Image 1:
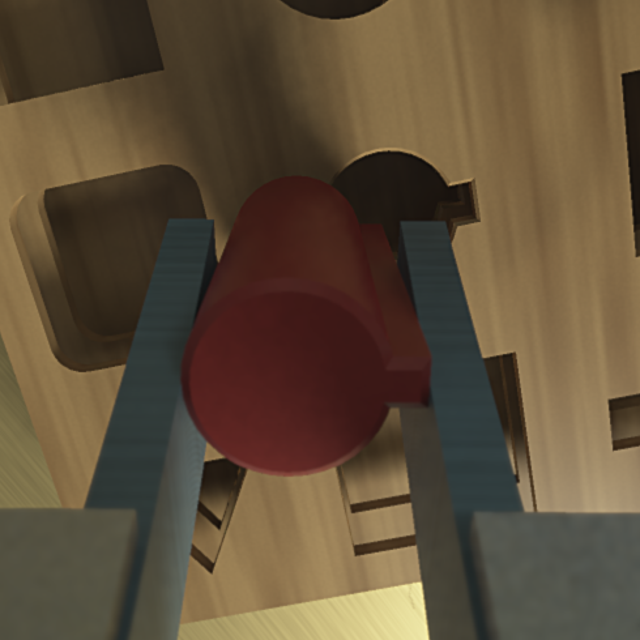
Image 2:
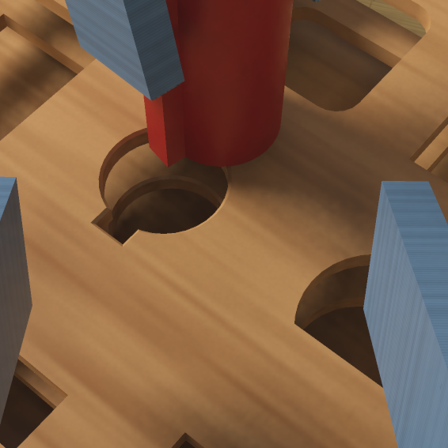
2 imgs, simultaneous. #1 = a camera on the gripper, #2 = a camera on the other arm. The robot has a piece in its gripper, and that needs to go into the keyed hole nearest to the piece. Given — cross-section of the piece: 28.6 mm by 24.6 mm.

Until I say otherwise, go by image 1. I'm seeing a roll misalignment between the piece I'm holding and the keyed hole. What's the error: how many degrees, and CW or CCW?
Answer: 12° CW
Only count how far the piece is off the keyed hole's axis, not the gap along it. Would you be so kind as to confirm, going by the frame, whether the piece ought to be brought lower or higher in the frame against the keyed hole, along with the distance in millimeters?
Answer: Higher, 3.9 mm
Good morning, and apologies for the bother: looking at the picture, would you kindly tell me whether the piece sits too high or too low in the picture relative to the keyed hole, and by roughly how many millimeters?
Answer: Too low, by 3.9 mm
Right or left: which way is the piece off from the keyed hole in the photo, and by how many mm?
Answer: Left, 17.8 mm
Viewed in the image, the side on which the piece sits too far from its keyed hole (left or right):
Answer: Left
